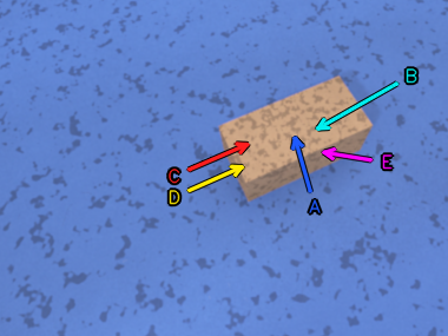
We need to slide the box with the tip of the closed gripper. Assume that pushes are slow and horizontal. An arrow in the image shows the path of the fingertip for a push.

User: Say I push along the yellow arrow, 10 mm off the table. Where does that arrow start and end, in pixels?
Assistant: From (189, 190) to (241, 167)

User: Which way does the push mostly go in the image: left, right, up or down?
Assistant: right

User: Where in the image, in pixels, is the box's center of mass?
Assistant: (293, 138)

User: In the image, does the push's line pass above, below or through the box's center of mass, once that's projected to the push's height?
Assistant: Through it

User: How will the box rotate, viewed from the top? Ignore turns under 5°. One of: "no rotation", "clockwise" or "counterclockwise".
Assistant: no rotation
